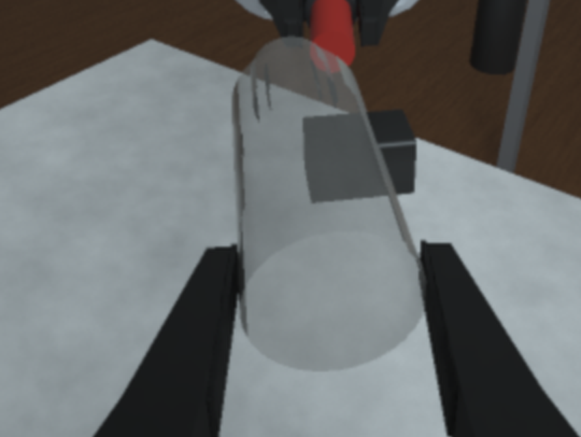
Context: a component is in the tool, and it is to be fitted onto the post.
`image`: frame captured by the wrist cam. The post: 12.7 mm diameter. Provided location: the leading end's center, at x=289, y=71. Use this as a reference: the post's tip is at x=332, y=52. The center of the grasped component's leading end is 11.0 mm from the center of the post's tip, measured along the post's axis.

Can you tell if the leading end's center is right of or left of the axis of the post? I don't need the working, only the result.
Left

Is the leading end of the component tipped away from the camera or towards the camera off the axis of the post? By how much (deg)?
2 degrees towards

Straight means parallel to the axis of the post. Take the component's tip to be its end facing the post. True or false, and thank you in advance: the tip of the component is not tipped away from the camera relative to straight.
True

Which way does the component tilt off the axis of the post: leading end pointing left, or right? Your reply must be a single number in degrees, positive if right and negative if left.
-7
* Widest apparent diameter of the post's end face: 45 px
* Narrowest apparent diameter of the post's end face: 41 px
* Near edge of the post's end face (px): x=333, y=31
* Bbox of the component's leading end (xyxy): [250, 36, 328, 105]
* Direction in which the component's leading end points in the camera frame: [-0.13, -0.47, 0.87]
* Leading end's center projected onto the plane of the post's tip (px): x=291, y=54
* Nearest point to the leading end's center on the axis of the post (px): x=333, y=69
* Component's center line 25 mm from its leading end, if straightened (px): x=286, y=119
